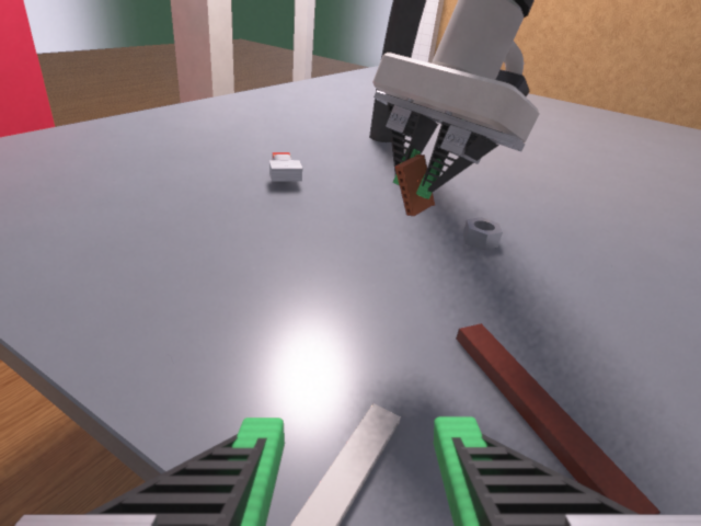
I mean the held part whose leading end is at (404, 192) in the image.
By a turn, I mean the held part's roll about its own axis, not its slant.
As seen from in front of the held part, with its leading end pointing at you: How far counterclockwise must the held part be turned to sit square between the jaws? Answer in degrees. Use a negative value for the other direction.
-19
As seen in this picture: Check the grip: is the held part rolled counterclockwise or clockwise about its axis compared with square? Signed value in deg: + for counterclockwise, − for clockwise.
19
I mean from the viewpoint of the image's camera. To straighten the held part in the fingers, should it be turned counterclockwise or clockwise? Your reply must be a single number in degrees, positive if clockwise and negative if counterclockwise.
19
